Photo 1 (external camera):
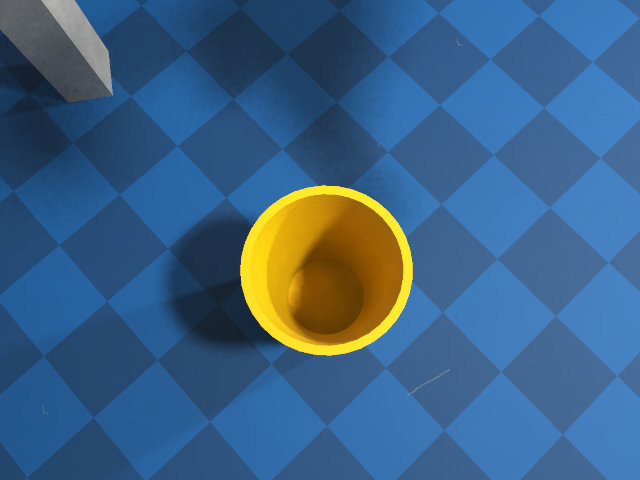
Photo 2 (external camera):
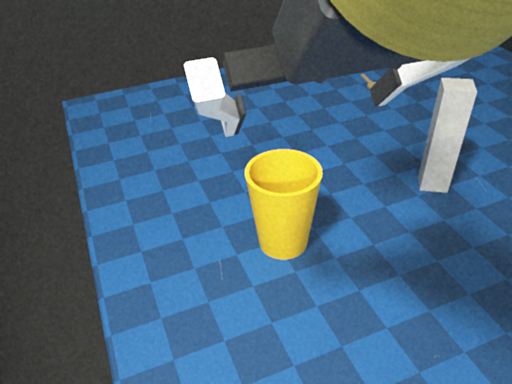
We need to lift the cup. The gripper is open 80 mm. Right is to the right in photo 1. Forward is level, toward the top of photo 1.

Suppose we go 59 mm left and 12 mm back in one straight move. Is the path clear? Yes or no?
Yes
